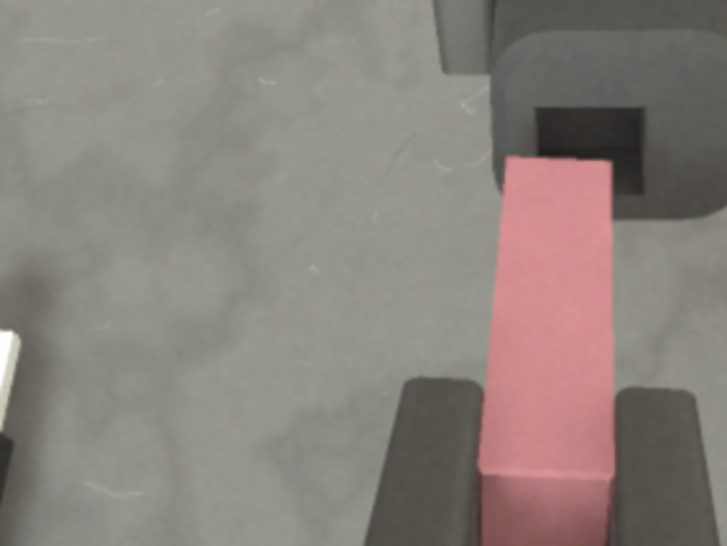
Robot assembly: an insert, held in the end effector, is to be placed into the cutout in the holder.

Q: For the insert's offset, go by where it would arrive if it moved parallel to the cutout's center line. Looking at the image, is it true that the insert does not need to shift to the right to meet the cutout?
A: No
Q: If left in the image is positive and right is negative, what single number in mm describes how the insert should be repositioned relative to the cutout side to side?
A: -4.0 mm
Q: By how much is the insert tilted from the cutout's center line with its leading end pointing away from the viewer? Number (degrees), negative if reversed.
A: 0
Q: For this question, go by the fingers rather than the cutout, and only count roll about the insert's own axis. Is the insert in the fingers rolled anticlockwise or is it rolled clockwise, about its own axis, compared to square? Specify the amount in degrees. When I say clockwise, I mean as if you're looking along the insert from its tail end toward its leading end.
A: 0°
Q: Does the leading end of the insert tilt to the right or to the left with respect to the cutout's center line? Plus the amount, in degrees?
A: Right, 1°
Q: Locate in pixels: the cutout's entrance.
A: (590, 151)
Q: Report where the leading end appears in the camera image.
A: (557, 197)
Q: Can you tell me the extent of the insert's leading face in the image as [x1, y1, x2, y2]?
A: [509, 157, 606, 236]
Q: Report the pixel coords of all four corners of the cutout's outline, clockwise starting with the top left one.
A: (533, 107), (646, 106), (645, 194), (535, 195)
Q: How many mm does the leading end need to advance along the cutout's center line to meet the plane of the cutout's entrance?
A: 8.2 mm
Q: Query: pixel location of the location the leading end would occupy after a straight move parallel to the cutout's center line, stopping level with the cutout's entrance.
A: (557, 151)
